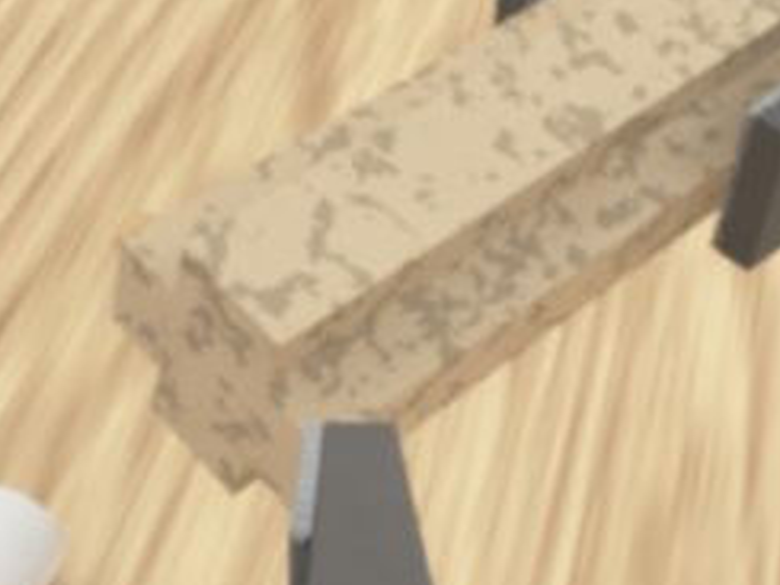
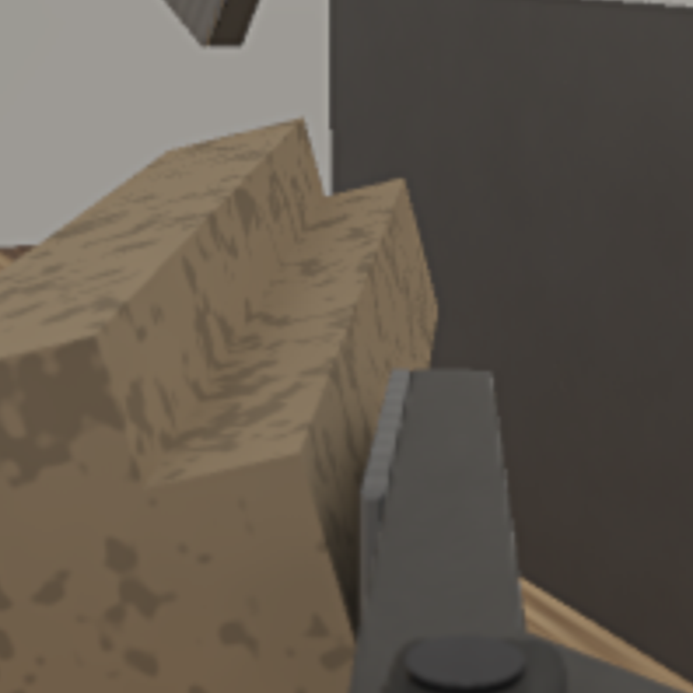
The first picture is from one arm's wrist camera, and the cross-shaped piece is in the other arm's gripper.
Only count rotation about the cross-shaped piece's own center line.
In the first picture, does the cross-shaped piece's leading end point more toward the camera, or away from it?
Toward

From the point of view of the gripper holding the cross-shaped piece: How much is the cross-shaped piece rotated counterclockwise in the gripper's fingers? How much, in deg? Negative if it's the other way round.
+15

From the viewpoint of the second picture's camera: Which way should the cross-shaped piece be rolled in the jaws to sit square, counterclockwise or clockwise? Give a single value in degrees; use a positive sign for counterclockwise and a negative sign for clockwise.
-15

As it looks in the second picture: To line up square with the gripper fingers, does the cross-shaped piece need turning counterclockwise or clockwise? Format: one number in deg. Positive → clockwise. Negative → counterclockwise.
+15

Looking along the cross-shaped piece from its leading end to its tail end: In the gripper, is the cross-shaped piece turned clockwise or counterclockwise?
Clockwise

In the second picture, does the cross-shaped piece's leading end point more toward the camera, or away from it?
Away
